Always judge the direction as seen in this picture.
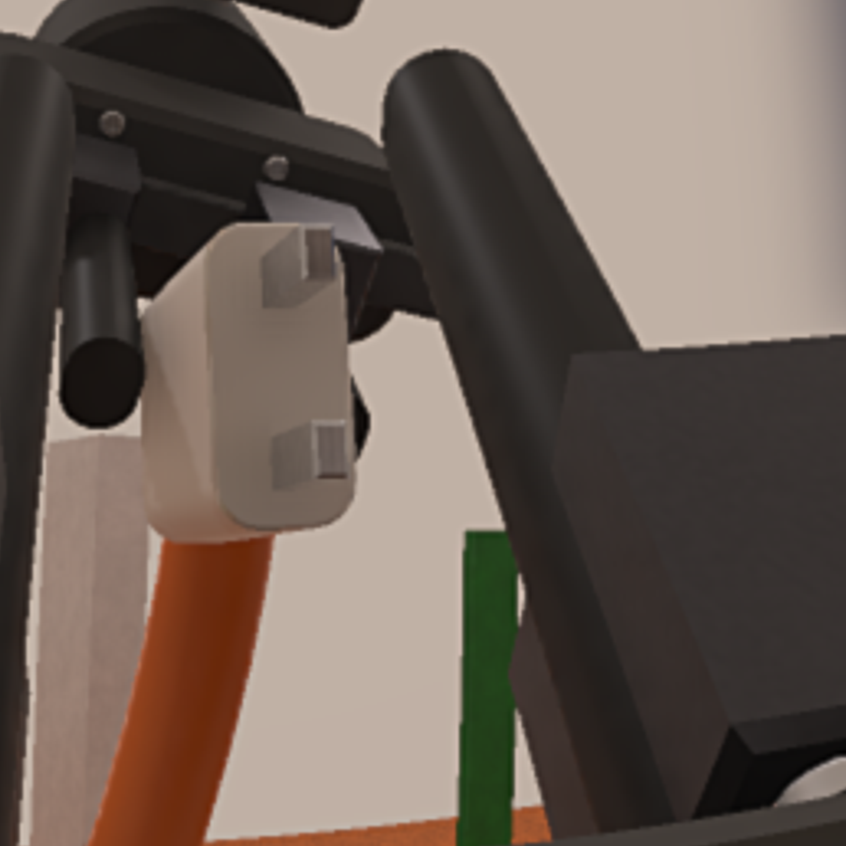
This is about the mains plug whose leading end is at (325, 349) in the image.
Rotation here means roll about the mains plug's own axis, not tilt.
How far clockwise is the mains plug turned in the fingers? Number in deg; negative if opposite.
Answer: -14
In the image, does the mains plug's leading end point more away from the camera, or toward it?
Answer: toward
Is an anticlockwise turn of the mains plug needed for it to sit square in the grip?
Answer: no
